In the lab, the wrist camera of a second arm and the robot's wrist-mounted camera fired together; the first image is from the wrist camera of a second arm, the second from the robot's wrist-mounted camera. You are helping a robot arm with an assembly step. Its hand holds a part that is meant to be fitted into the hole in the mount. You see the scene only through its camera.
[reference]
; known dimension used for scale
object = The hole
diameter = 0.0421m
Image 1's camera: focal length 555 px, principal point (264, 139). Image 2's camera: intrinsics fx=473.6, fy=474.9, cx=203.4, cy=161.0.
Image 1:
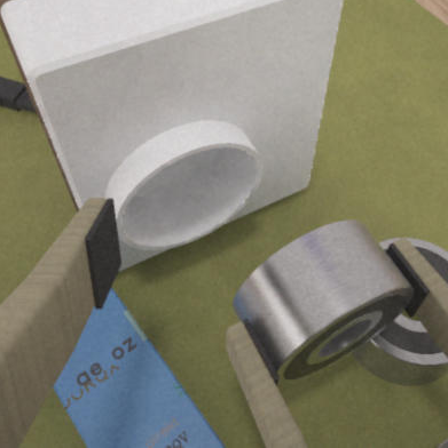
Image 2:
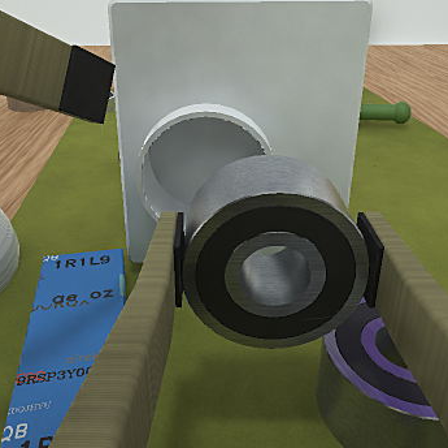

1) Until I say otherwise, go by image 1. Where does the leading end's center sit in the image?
(302, 270)

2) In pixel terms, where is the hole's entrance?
(193, 200)

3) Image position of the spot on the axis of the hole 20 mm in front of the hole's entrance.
(224, 255)

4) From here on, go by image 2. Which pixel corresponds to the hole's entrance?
(206, 179)

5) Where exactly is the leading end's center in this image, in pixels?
(265, 229)

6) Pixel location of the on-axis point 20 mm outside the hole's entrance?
(205, 208)

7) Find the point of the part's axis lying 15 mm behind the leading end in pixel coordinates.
(272, 262)

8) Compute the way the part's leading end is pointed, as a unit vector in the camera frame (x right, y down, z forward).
[0.02, -0.38, 0.92]

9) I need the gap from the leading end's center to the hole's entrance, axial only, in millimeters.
34.4

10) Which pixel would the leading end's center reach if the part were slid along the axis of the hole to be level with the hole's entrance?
(254, 174)

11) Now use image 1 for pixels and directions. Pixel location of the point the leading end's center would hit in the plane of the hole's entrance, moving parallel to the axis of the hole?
(241, 176)

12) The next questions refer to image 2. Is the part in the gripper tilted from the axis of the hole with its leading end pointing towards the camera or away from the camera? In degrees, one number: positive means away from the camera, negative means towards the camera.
0

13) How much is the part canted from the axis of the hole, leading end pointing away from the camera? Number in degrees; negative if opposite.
0
